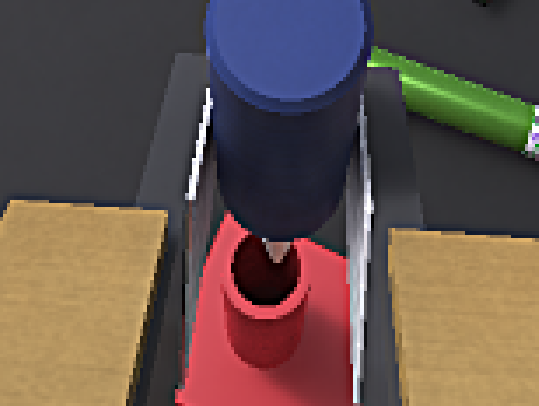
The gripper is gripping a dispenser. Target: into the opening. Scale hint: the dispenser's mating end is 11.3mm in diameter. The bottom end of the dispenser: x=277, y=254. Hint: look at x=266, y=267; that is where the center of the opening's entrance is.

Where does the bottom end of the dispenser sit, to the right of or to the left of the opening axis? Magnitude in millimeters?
1.7 mm right
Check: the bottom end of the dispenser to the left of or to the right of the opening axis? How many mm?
1.7 mm right
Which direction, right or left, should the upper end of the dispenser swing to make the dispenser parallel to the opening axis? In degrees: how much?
0°
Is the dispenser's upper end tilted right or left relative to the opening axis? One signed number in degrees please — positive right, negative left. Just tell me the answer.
0
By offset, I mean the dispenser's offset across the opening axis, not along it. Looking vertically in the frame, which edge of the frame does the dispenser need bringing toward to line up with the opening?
The top edge
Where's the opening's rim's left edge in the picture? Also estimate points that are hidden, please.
x=231, y=267
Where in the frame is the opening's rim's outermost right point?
x=300, y=267
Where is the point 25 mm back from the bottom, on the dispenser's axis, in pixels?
x=279, y=215
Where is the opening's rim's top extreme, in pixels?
x=266, y=228
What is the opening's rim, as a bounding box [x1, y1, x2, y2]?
[231, 228, 300, 306]
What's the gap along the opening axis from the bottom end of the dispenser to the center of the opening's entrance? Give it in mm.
Can't tell exactly from nearly end-on: about 0 to 22 mm. A look from the side would help.
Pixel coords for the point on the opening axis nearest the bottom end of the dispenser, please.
x=266, y=244
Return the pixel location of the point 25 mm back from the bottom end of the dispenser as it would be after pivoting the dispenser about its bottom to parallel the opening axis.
x=279, y=215
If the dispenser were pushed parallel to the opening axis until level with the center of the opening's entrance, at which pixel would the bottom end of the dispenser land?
x=275, y=276
